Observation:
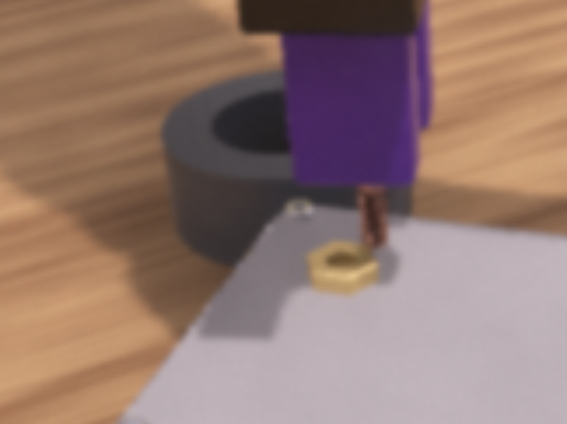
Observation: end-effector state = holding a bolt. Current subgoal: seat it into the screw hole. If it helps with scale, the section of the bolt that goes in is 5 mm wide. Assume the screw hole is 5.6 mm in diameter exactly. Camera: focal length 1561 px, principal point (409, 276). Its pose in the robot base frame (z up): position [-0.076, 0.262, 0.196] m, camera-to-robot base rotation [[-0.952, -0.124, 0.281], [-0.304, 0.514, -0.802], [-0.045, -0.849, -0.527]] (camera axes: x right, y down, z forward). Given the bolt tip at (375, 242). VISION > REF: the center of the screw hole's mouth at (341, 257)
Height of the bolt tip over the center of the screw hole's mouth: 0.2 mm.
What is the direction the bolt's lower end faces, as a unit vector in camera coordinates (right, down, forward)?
[0.04, 0.85, 0.53]
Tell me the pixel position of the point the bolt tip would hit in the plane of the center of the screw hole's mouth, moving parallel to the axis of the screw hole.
(375, 242)
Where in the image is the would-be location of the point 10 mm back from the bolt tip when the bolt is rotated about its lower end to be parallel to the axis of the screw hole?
(371, 193)
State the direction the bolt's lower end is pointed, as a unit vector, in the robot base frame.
[0.00, 0.00, -1.00]
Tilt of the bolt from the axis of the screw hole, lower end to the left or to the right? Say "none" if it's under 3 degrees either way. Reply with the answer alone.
none
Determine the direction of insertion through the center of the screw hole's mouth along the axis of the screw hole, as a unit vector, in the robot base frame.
[0.00, 0.00, -1.00]
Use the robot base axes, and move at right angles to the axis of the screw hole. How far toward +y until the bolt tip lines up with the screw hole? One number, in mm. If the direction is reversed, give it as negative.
6
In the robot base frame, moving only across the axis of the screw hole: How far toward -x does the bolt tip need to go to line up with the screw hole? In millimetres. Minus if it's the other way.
-4
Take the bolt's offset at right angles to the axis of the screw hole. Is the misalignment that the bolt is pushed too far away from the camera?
Yes
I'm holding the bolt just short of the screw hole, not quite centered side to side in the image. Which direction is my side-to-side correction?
Leftward.
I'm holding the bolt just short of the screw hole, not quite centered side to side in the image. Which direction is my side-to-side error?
Rightward.
